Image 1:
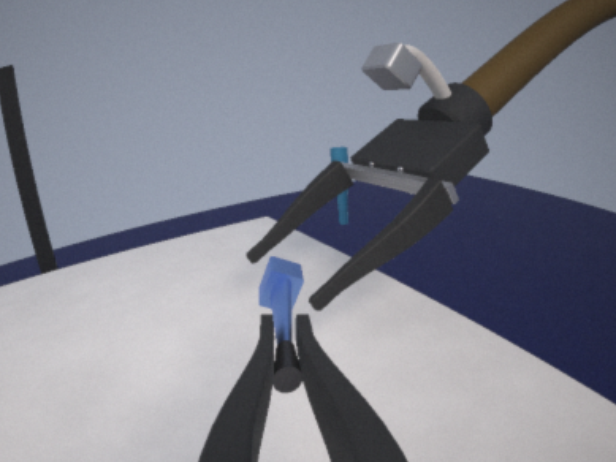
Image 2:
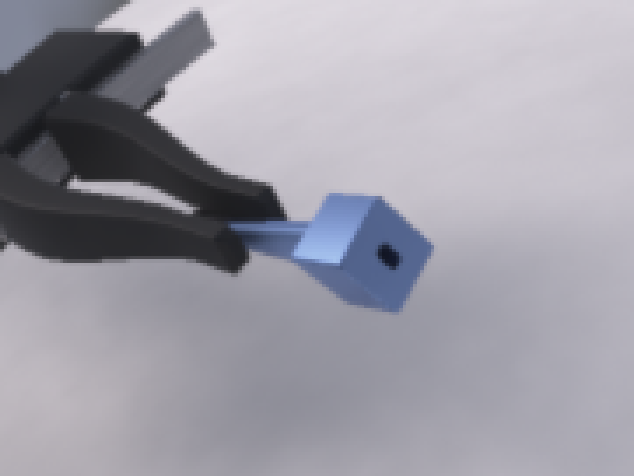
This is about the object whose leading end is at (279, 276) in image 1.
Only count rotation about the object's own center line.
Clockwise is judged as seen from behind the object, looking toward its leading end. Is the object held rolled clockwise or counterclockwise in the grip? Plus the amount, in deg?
clockwise, 18 degrees
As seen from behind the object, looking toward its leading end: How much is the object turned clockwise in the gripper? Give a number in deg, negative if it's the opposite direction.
18
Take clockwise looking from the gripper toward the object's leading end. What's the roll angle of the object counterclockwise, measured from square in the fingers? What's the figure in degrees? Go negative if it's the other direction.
-18
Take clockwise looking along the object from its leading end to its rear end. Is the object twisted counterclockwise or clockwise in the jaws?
counterclockwise
